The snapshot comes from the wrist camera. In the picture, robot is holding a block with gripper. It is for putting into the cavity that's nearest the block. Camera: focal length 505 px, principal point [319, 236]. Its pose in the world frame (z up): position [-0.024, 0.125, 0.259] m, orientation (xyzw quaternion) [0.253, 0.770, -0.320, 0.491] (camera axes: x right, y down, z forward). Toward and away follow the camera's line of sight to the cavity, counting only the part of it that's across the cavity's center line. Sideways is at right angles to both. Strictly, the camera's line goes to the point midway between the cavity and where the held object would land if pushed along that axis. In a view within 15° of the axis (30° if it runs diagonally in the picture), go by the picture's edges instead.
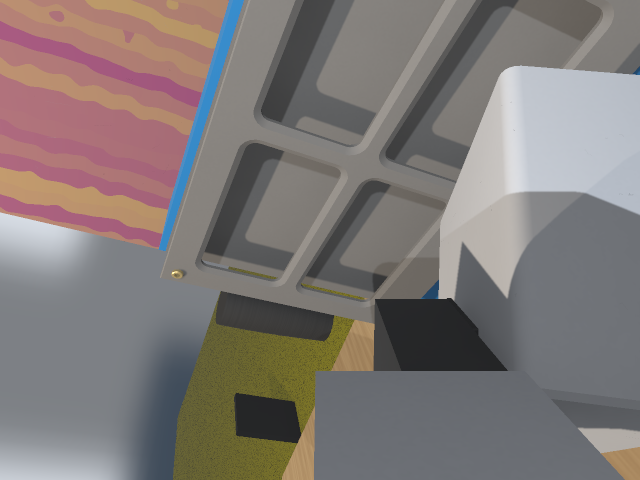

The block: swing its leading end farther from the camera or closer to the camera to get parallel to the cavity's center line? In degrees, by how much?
Farther, 8°

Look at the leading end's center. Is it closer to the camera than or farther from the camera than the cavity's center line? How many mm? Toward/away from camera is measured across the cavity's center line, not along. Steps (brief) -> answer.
Leading end at [531, 167], cavity at [484, 95]
Gap along the axis ≈ 33.7 mm
Pushed straight in, it lands at [489, 87]
Its miss has a component of 4.5 px closer to the camera
Scale that way ≈ 3.02 px/mm
Offset = 4.5 / 3.02 = 1.5 mm
Final answer: Closer, 1.5 mm

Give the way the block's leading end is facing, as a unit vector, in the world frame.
[-0.40, -0.92, -0.05]

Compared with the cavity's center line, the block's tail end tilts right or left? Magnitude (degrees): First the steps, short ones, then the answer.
Leading end at [531, 167]
30 mm back along its center line: [540, 294]
If it were straight, that would be at [586, 273]
The difference has a component of 50.8 px left
At about 5.78 px/mm, that's 50.8 / 5.78 = 8.8 mm
Its tail end leans asin(8.8 / 30) = 17° that way, so its leading end points right
Final answer: Left, 17°

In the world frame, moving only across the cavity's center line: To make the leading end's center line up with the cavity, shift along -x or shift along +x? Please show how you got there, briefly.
Move right ≈ -2.2 mm, along [-0.84, 0.08, -0.53]
Move farther from the camera ≈ 1.5 mm, along [0.53, -0.05, -0.85]
x: -2.2 × -0.84 + 1.5 × 0.53 = 2.6 mm
Final answer: +x

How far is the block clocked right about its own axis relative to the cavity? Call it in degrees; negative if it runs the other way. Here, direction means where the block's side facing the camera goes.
-24

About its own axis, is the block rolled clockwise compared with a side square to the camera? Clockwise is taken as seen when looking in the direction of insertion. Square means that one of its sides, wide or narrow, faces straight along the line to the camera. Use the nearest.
Yes

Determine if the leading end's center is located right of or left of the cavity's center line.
Right

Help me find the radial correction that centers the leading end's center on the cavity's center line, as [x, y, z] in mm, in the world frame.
[2.6, -0.2, -0.1]

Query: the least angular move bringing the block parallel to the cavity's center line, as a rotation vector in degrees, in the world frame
[-3, 0, 18]
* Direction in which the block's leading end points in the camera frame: [0.13, -0.88, 0.45]
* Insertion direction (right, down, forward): [-0.04, -0.73, 0.69]
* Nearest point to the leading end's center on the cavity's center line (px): [523, 176]
